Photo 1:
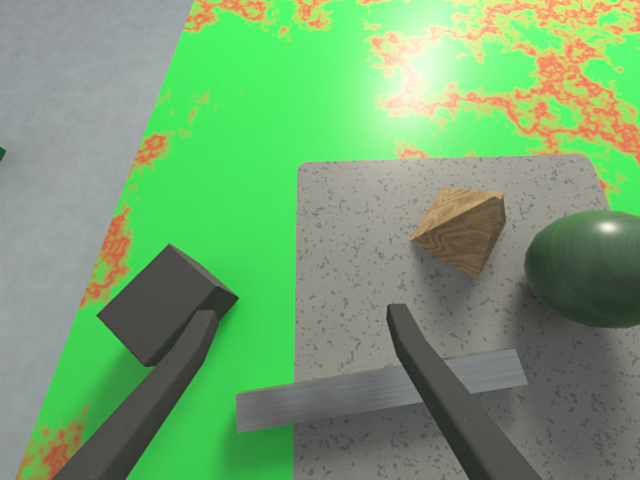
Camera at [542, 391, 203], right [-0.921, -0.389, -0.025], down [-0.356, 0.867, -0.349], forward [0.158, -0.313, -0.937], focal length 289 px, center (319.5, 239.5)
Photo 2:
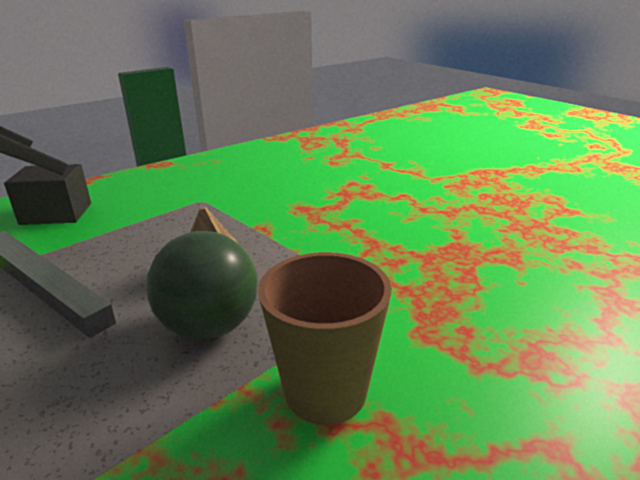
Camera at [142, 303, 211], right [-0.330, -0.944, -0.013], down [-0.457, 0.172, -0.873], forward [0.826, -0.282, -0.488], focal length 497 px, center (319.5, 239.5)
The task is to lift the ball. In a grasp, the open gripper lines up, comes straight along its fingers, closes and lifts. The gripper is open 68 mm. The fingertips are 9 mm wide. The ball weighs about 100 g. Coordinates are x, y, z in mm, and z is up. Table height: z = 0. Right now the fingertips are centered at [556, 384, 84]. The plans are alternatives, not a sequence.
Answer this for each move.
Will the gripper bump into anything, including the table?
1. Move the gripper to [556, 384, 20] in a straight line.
No.
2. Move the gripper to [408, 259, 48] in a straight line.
Yes.
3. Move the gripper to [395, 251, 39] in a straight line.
Yes.
